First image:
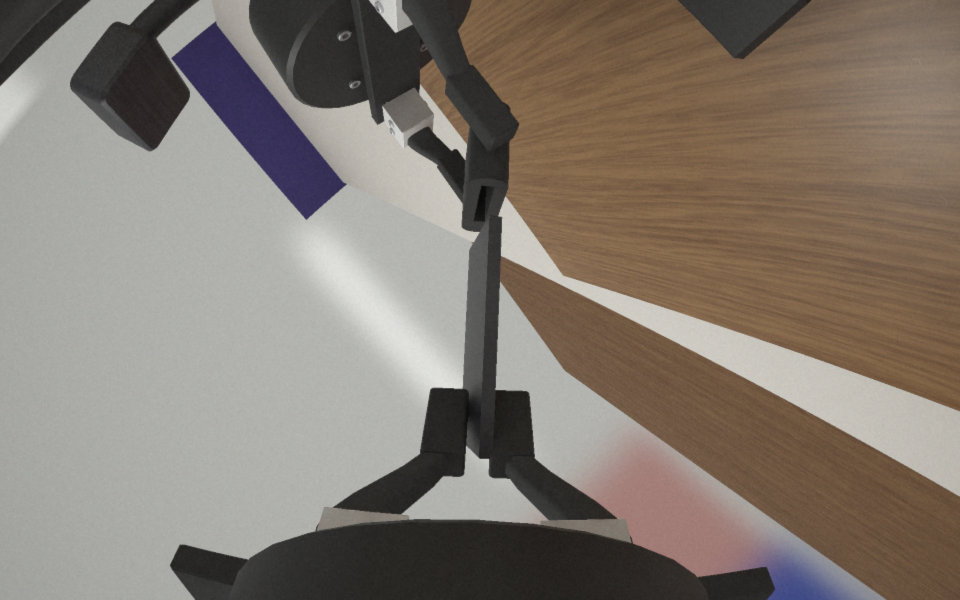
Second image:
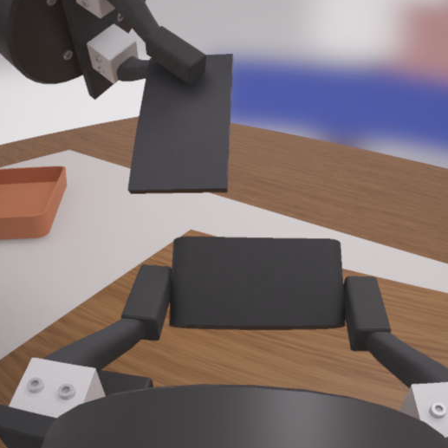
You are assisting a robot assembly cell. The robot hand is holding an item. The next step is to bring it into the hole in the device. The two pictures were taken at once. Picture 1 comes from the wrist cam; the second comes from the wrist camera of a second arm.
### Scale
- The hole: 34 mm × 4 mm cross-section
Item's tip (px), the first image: (483, 234)
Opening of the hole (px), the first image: (483, 205)
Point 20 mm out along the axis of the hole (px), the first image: (480, 265)
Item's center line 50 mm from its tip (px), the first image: (475, 420)
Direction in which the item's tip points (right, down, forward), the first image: [0.04, -0.99, 0.16]
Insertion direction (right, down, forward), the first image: [0.04, -0.99, 0.16]
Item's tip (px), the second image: (176, 191)
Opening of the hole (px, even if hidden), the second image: (245, 243)
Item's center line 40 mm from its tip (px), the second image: (186, 92)
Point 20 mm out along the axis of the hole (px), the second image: (246, 185)
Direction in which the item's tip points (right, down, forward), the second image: [0.01, 0.92, -0.39]
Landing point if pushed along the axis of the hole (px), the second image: (173, 240)
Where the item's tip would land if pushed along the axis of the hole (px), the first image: (486, 178)

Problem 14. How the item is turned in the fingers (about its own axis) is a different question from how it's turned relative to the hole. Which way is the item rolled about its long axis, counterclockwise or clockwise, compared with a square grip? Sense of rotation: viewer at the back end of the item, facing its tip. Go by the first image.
Clockwise

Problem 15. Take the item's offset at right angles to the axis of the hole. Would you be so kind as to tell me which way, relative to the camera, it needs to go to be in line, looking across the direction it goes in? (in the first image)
Away from the camera

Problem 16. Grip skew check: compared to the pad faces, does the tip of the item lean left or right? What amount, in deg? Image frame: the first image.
0°

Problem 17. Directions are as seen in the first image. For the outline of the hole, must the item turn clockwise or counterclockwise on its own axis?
Counterclockwise

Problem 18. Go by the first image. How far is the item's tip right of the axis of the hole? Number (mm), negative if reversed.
1

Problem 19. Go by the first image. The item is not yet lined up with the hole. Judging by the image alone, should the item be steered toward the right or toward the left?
Toward the left

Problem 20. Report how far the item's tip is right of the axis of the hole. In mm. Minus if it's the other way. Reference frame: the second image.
-23

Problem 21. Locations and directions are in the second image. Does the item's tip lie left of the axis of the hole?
Yes
